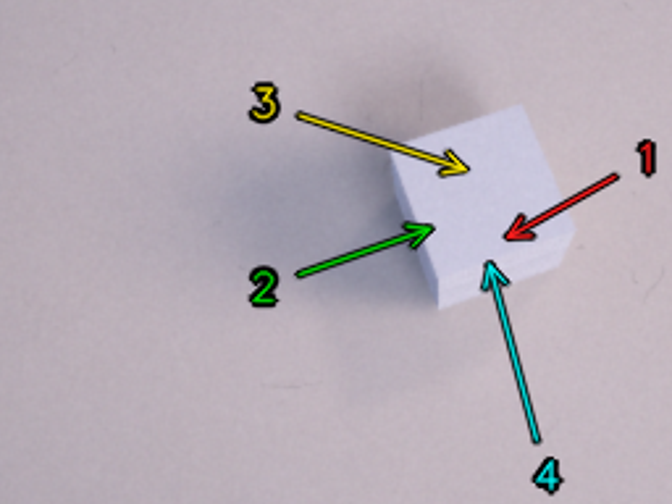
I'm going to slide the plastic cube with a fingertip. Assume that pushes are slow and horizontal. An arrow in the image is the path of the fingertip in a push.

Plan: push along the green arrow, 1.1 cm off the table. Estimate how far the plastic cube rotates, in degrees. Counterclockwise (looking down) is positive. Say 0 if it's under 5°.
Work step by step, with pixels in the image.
The push goes from [298, 274] to [429, 229].
In the image, it goes mostly right.
The center of mass is at [478, 210].
The push's line passes through the center of mass.
Pushing right, through the center of mass, slides it with almost no turn.
Answer: 0
